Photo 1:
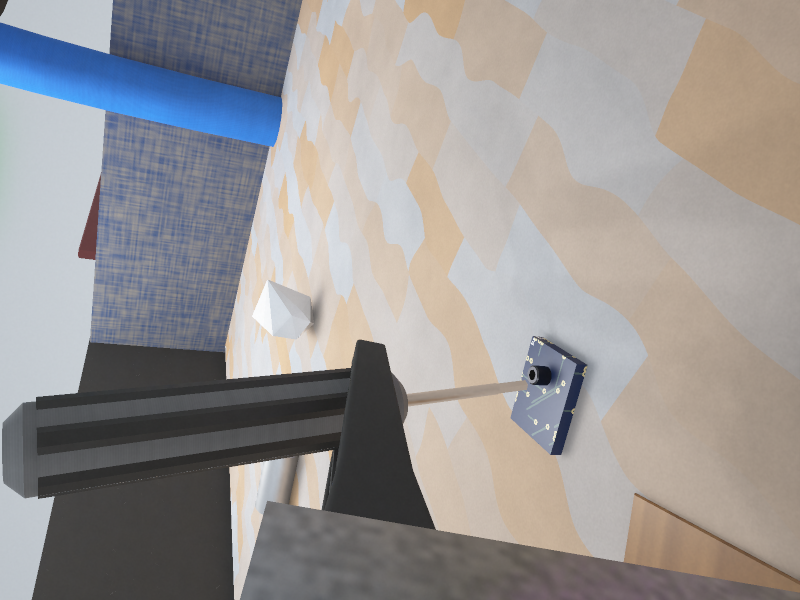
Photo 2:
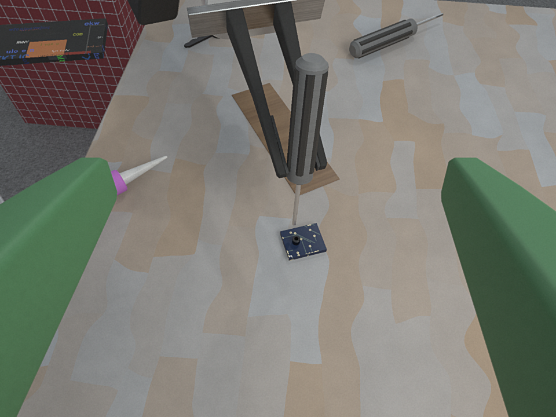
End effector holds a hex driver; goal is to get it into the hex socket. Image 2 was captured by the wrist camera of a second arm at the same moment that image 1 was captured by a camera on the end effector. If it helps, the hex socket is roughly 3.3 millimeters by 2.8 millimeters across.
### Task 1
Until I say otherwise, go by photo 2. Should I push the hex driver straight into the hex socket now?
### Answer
No. Swing the hex driver's rear end 11° toward the camera, pivoting on its tip. Shift the hex driver 3 mm right and 7 mm toward the camera. Then slide it straight in.
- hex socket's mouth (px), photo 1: [532, 374]
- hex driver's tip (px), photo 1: [524, 385]
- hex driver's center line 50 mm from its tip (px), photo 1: [360, 406]
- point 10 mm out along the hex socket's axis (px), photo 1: [502, 372]
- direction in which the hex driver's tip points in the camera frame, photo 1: [0.86, -0.02, 0.51]
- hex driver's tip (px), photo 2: [294, 224]
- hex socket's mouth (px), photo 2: [296, 238]
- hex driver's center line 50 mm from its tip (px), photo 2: [300, 167]
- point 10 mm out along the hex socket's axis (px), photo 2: [297, 231]
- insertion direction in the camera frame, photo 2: [-0.02, 0.56, 0.83]
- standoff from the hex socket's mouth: 7 mm
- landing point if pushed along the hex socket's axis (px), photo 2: [293, 229]
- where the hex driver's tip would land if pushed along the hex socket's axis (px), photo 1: [546, 386]
